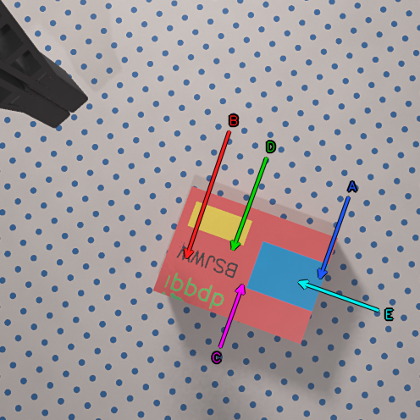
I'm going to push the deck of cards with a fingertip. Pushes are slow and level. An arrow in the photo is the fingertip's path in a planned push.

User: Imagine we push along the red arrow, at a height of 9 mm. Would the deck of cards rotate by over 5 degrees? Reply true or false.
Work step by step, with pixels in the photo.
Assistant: The push goes from [229, 131] to [186, 256].
In the photo, it goes mostly down.
The center of mass is at [248, 263].
The push's line passes left of the center of mass.
Pushing down, left of the center of mass, turns it counterclockwise.
Answer: true
